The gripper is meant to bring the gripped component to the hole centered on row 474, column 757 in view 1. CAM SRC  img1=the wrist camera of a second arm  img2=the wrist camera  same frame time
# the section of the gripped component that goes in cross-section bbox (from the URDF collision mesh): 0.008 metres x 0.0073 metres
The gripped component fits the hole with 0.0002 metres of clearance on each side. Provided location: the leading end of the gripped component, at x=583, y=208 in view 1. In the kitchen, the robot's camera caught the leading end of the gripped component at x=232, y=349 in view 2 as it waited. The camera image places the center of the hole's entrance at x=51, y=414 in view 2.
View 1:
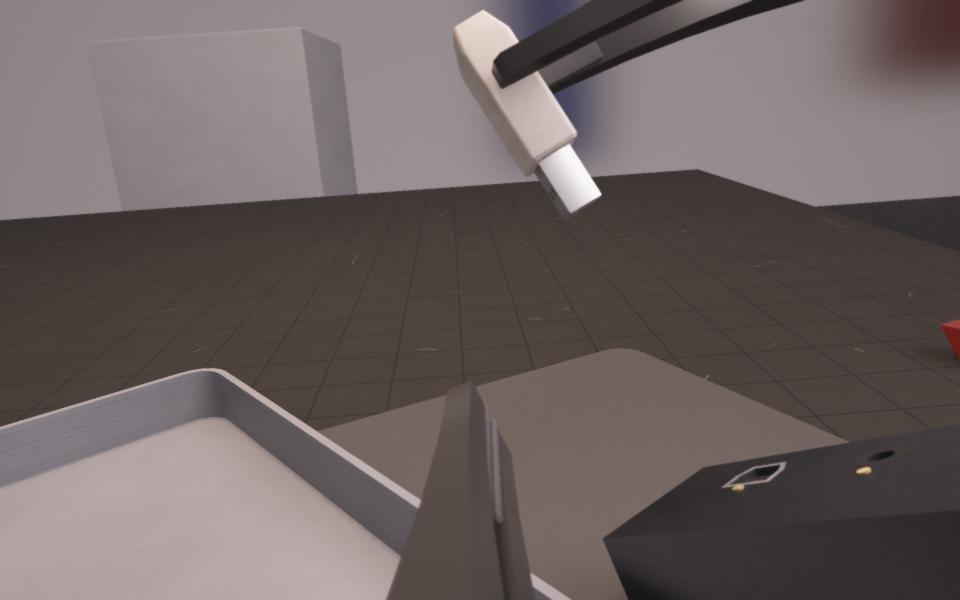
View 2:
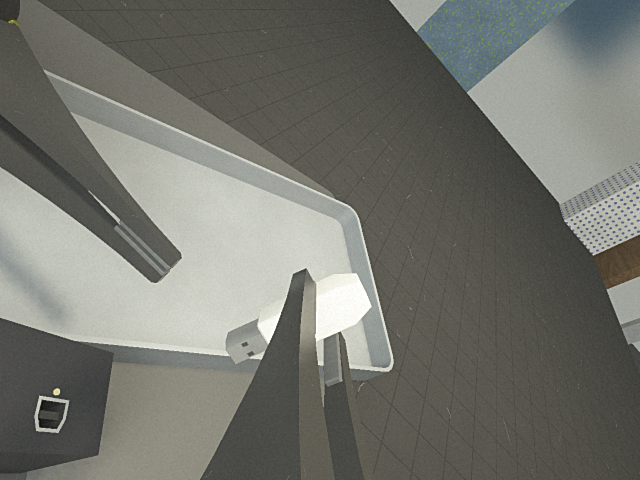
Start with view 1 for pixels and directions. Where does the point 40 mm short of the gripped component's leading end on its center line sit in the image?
x=475, y=39
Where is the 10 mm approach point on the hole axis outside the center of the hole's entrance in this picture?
x=734, y=424
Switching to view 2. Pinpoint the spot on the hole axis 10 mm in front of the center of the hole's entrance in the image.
x=77, y=407
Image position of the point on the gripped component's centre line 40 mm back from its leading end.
x=355, y=293
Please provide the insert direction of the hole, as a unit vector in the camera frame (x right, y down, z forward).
[-0.93, 0.31, 0.22]
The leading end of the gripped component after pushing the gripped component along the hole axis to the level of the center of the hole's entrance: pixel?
x=72, y=393
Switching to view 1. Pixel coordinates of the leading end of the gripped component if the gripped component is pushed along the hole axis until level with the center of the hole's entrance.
x=711, y=493
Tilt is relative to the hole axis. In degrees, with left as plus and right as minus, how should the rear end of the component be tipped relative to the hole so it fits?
-8°
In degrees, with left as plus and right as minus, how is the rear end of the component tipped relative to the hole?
+8°
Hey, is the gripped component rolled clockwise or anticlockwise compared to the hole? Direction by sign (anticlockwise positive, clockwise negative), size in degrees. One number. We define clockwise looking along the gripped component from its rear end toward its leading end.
-36
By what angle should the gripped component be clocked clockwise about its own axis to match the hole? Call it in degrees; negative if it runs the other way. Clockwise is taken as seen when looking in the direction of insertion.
-36
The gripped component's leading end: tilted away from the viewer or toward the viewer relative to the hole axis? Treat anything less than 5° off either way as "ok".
away
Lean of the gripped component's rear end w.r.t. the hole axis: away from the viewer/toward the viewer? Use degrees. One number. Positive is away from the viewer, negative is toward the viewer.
-6
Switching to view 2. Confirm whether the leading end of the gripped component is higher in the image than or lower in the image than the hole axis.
higher
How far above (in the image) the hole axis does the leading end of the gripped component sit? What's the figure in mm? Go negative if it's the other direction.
4.4
